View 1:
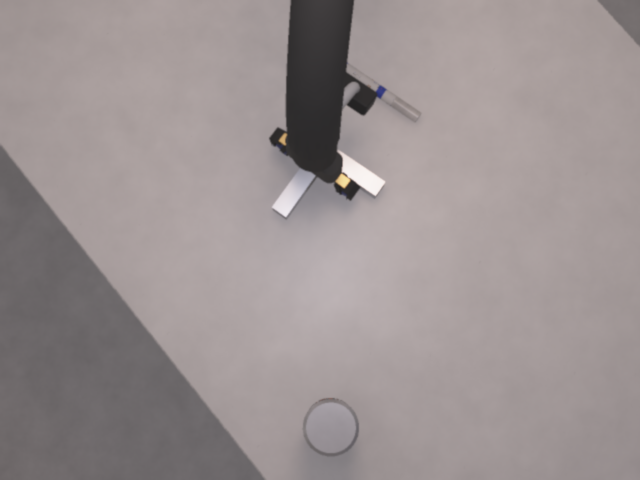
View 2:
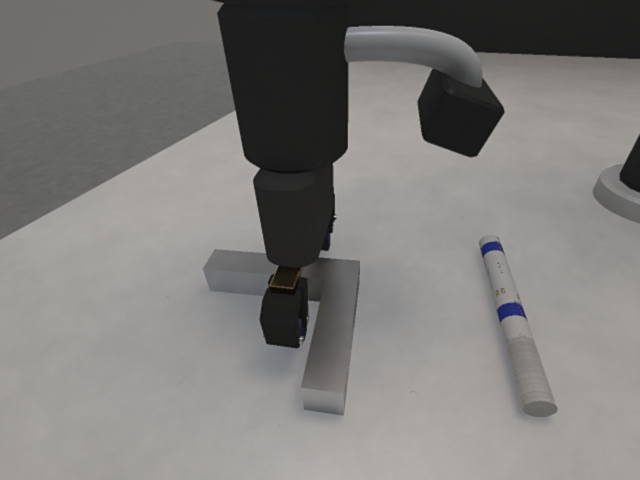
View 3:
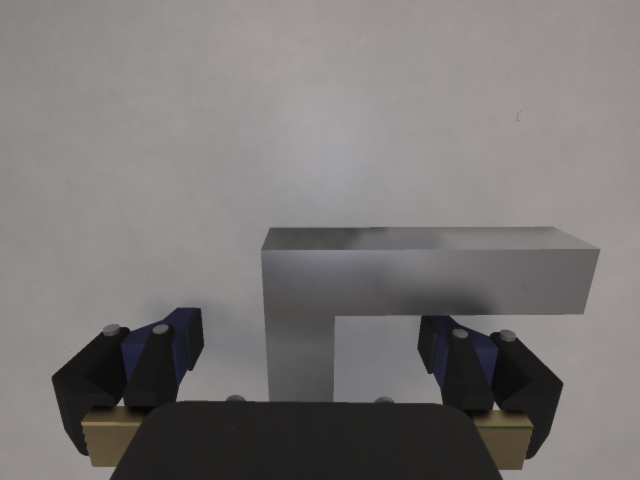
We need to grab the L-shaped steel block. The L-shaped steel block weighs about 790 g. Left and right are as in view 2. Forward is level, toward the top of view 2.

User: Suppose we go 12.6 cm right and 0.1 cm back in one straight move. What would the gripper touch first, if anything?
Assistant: The L-shaped steel block
